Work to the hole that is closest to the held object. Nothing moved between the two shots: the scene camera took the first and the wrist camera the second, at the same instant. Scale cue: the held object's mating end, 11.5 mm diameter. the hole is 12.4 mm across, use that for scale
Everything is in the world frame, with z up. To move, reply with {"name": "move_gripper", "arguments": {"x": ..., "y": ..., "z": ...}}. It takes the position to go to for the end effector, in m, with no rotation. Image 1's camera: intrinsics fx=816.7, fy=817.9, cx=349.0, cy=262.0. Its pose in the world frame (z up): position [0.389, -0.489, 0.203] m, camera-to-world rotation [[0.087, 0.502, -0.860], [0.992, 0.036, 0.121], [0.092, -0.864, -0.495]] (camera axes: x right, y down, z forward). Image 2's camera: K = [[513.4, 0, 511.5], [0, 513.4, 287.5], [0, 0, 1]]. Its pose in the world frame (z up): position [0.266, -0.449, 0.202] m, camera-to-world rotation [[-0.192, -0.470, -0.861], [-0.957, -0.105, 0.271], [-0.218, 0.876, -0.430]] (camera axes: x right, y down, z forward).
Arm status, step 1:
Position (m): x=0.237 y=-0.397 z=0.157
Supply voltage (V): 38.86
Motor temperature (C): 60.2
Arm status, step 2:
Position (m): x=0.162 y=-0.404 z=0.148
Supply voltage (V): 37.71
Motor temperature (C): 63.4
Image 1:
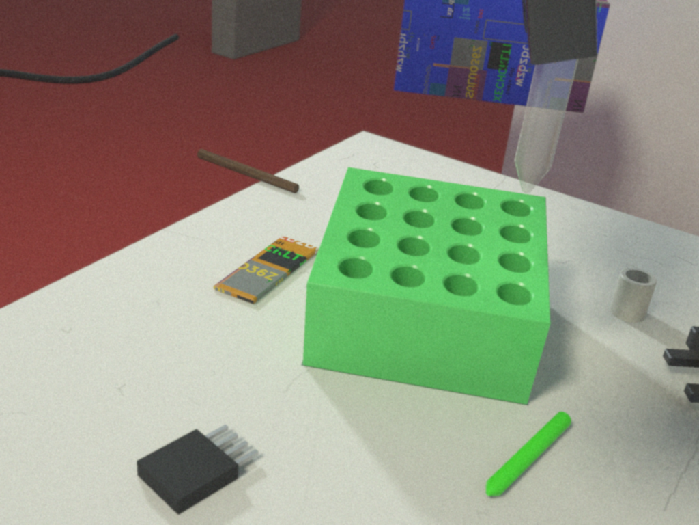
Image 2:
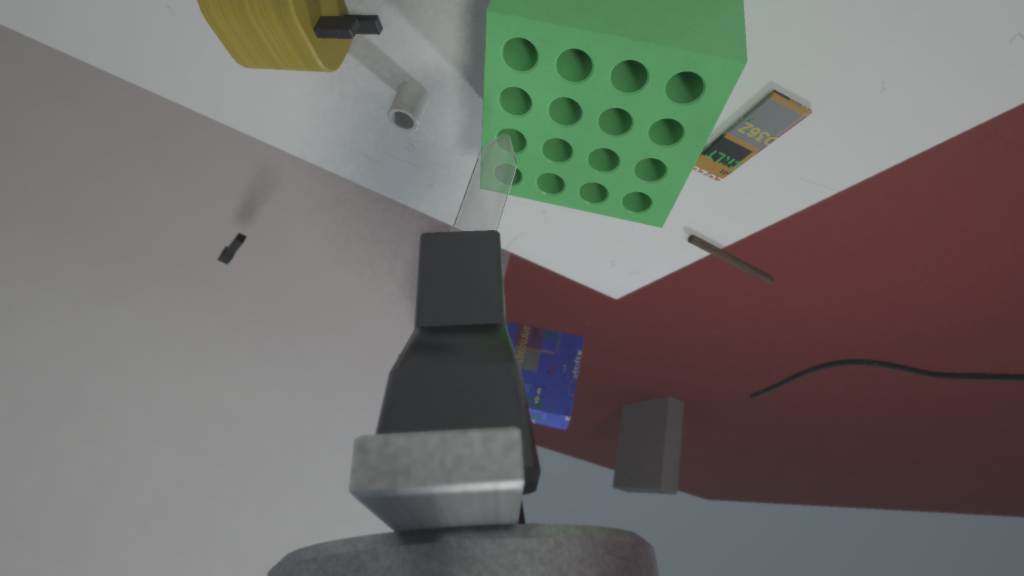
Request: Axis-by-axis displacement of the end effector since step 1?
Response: x=-0.075 y=-0.007 z=-0.009
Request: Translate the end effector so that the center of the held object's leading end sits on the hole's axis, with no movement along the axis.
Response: {"name": "move_gripper", "arguments": {"x": 0.163, "y": -0.400, "z": 0.148}}
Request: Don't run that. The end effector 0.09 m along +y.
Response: {"name": "move_gripper", "arguments": {"x": 0.162, "y": -0.314, "z": 0.148}}
